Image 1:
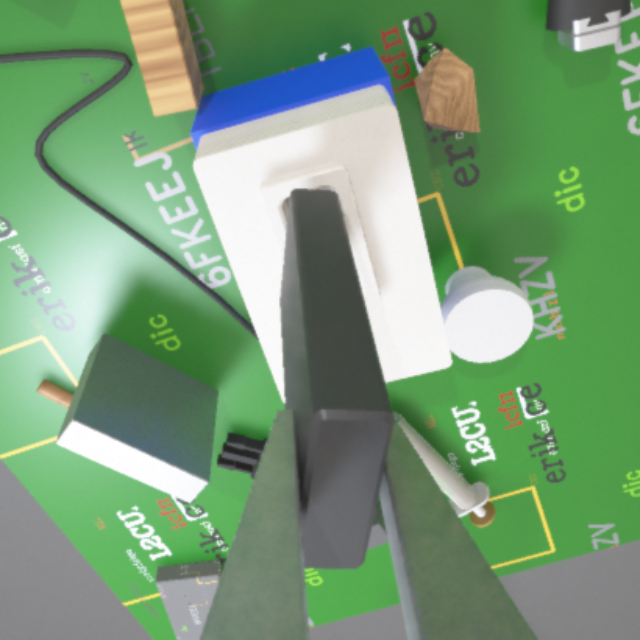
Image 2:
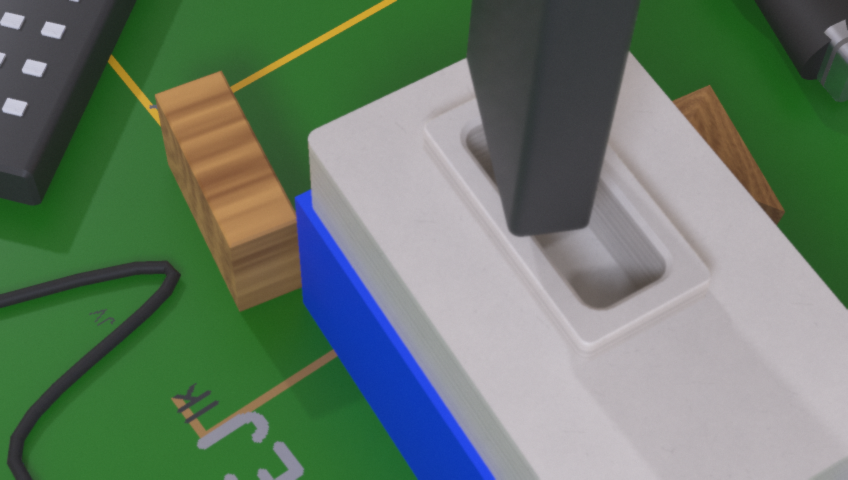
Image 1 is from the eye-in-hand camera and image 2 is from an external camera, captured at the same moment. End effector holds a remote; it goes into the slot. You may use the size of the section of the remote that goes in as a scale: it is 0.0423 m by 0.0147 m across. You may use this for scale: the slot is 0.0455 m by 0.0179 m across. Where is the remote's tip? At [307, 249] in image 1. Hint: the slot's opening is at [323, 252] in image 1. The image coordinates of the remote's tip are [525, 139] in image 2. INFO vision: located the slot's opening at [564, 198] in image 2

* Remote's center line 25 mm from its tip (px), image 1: [313, 291]
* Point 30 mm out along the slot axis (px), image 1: [330, 302]
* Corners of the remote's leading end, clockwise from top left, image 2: [471, 58], [535, 50], [583, 226], [515, 235]
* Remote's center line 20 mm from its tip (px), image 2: [536, 71]
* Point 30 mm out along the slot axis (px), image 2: [581, 101]
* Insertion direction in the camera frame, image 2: [-0.02, 0.53, 0.85]
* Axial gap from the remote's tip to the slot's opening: 10.7 mm
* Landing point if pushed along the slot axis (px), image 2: [521, 172]
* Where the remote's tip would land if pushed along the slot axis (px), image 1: [305, 233]

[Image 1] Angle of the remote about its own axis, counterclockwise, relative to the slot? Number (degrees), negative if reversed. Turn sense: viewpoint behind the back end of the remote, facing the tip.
-21

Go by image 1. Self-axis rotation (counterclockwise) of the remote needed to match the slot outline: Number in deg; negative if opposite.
21

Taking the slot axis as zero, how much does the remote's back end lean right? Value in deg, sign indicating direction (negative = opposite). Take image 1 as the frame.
1

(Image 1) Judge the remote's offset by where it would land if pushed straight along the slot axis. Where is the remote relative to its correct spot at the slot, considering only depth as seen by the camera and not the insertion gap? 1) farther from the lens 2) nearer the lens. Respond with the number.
2

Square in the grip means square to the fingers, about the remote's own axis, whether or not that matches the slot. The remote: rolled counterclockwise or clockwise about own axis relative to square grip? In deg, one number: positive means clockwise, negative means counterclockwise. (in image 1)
7

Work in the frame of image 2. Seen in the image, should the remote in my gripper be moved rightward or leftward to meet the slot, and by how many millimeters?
Rightward, 8.6 mm

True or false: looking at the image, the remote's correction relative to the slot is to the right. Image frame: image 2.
True
